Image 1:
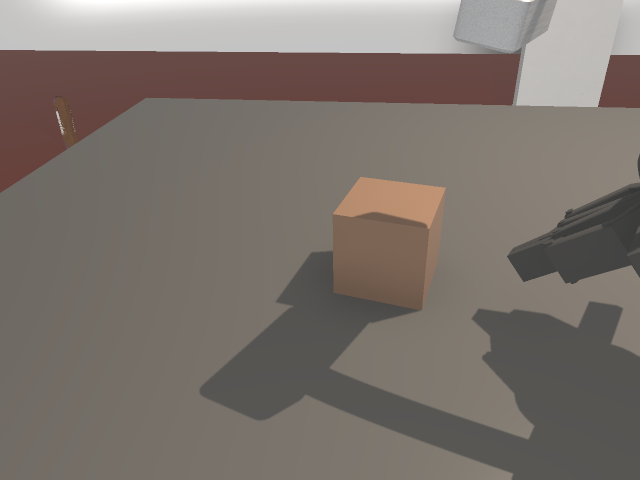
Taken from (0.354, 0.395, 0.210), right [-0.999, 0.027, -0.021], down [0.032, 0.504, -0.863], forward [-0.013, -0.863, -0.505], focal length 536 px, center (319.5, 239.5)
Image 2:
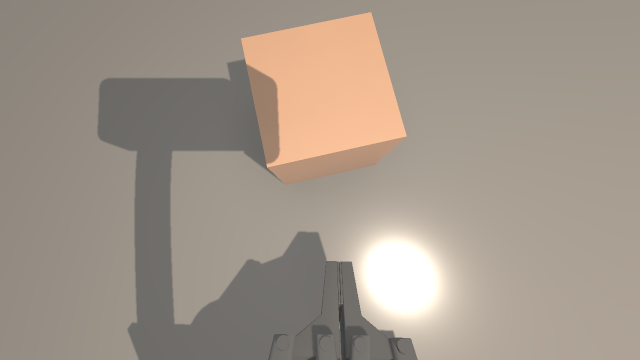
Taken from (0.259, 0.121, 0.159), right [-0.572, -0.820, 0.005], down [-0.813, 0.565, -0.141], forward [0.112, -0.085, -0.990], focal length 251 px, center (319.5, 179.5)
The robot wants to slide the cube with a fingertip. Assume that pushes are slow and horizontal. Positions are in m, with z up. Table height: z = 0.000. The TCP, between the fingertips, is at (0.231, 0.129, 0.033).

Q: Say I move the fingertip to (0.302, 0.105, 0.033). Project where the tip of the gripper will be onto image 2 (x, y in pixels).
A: (296, 129)

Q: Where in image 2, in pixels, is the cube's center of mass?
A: (320, 113)

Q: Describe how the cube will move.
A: It slides, and turns clockwise by about 25° (seen from above).
